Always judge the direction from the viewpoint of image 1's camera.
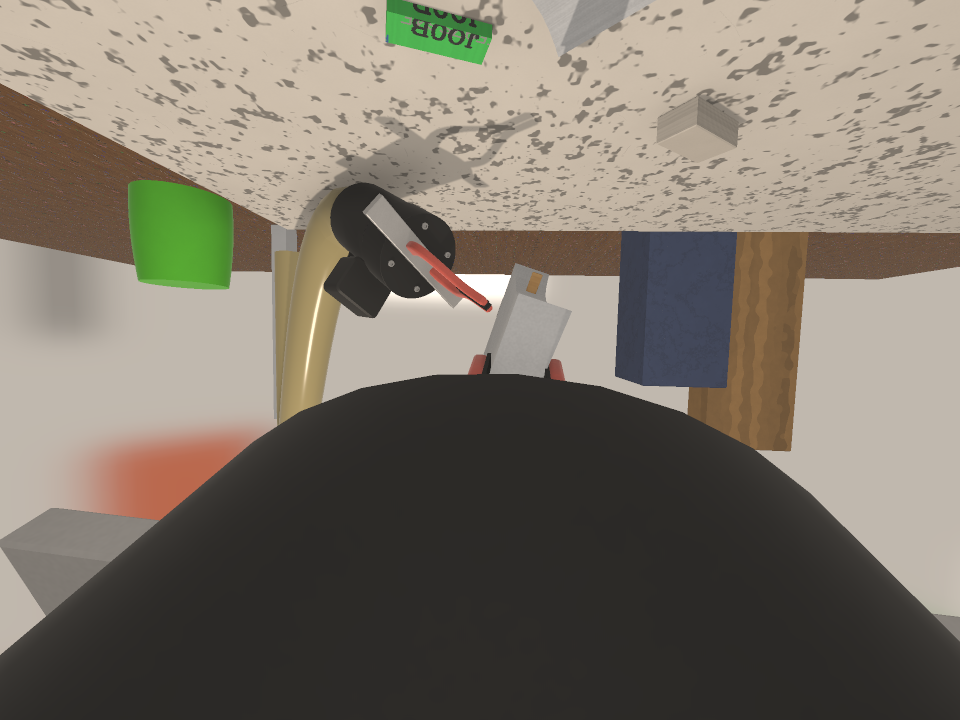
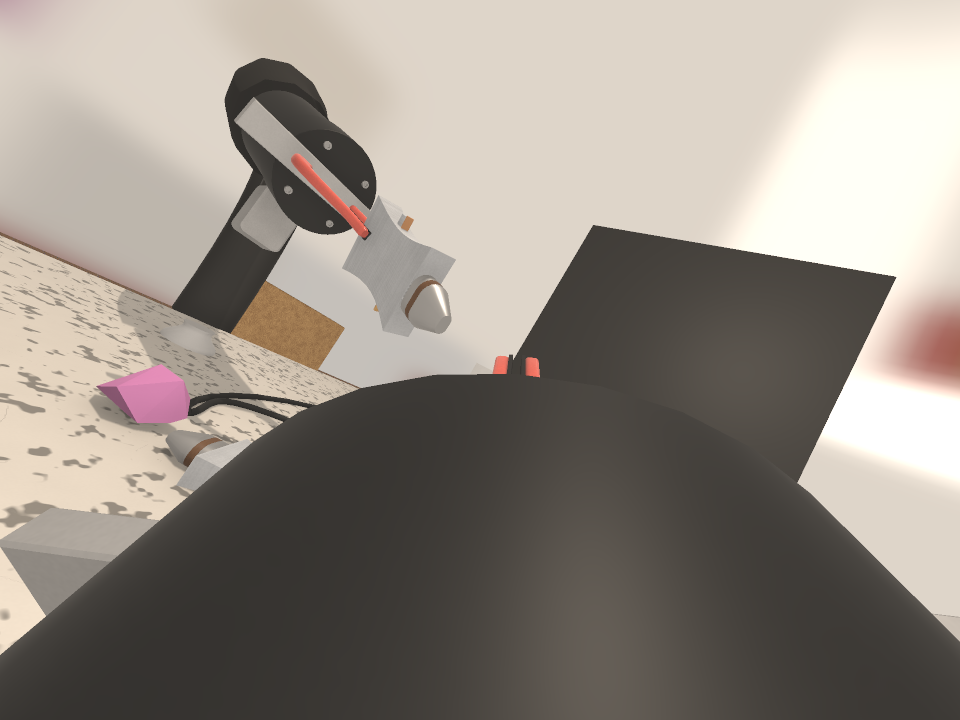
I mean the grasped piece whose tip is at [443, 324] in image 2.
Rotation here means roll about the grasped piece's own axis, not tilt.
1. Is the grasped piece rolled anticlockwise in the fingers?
no
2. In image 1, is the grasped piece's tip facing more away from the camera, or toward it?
away
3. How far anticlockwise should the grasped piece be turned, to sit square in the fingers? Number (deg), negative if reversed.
16.5
